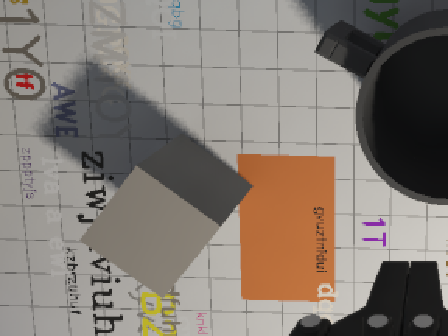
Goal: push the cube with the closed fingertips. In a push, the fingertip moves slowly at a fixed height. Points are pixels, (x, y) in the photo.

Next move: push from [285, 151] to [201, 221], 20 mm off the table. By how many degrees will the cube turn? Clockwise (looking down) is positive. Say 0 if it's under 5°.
45
